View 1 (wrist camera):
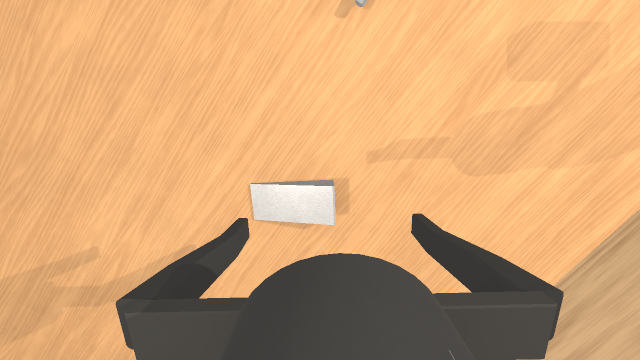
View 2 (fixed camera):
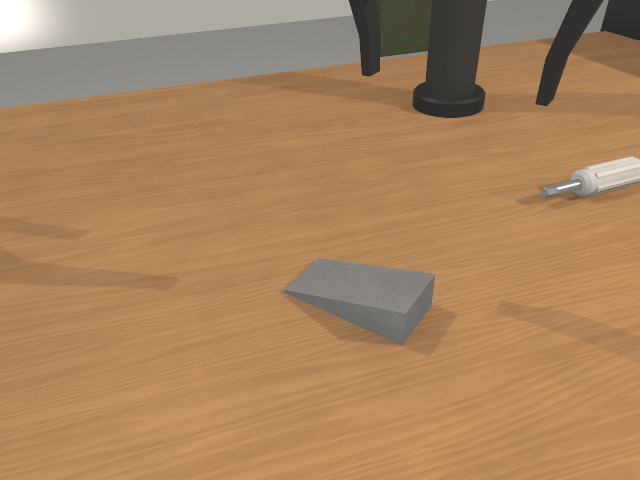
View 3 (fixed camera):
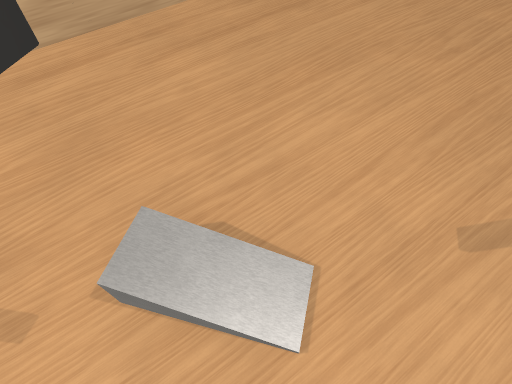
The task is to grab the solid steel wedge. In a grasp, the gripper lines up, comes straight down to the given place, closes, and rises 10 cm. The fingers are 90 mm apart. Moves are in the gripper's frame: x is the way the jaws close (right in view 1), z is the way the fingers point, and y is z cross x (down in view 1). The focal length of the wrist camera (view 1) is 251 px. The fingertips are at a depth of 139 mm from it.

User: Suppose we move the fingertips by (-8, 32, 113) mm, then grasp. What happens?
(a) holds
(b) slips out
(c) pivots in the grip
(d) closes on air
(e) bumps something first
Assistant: d
